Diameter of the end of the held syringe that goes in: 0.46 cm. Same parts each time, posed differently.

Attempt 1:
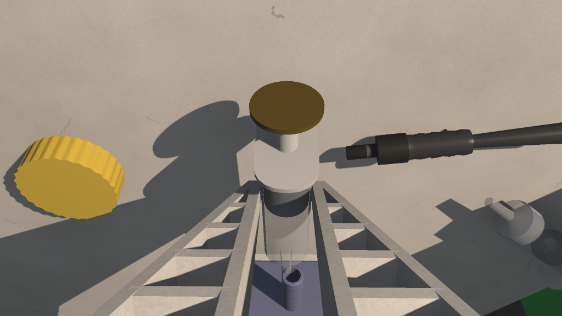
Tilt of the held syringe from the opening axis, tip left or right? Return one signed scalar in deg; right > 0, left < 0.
0
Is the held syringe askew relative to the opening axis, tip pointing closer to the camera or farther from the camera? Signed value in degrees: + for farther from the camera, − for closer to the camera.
0
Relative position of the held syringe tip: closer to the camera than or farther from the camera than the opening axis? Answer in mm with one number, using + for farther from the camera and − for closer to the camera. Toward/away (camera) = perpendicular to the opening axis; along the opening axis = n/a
1.3
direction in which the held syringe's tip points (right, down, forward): [0.01, 0.68, 0.74]

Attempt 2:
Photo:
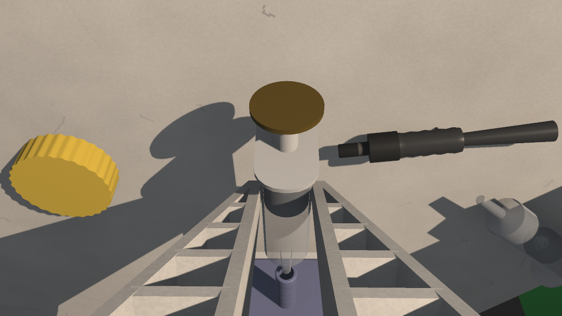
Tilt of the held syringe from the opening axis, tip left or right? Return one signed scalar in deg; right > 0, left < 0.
0
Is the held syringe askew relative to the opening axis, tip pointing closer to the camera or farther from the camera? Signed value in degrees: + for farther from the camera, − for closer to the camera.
0
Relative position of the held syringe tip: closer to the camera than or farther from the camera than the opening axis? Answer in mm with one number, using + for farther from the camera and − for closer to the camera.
0.0
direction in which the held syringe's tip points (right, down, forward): [0.01, 0.68, 0.74]

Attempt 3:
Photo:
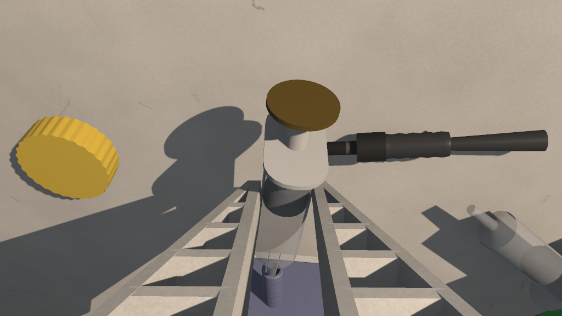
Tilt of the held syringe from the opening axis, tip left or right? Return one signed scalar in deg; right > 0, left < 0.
-7
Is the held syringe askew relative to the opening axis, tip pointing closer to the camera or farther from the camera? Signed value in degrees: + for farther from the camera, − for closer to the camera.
2
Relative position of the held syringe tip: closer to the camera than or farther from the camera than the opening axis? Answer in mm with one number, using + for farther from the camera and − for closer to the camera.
-3.4
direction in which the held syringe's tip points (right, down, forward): [-0.11, 0.70, 0.71]

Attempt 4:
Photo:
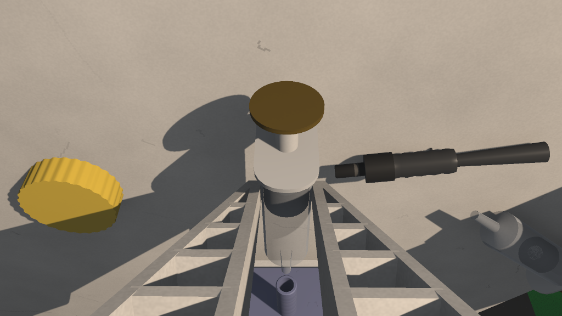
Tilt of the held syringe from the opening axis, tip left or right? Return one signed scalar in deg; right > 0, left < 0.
-1
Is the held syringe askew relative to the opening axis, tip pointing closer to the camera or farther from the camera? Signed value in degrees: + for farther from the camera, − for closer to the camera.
-2
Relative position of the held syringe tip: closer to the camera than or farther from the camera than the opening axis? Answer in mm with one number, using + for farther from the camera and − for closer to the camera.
1.2
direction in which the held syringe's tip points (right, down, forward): [0.01, 0.68, 0.74]

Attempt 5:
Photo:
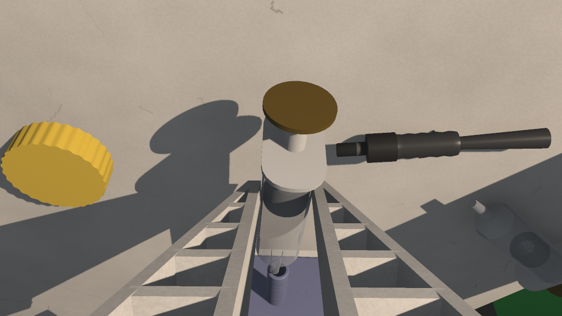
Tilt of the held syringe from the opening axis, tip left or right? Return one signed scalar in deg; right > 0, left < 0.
-2
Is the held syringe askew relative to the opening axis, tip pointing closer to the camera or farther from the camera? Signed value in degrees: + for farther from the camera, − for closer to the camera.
-1
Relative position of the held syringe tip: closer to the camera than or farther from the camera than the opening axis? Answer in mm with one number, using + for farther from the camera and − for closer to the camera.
-1.6
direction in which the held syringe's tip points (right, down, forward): [-0.09, 0.68, 0.73]
